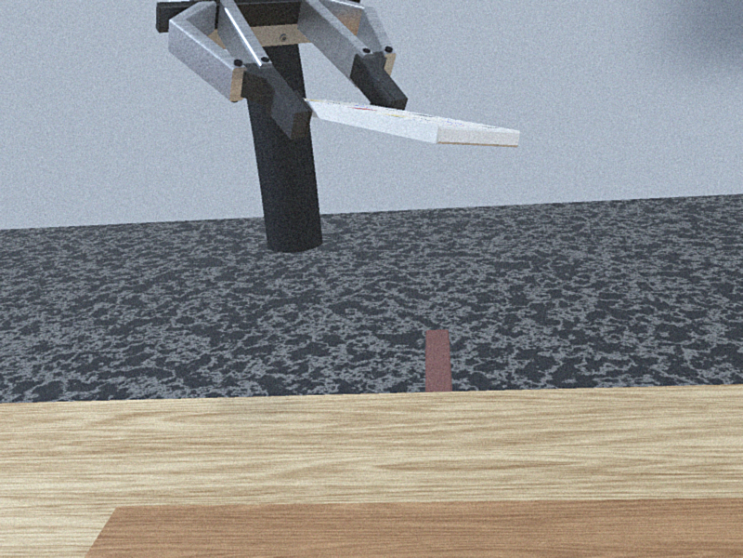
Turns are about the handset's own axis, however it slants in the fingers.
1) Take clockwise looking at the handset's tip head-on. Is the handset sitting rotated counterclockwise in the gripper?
No
